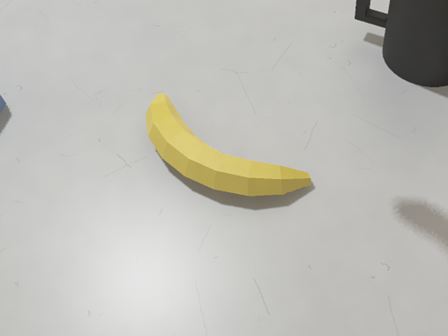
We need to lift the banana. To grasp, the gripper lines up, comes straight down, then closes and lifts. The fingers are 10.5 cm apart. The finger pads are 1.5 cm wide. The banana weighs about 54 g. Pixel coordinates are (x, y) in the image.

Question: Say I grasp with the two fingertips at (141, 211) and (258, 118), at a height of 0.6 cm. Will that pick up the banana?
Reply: Yes
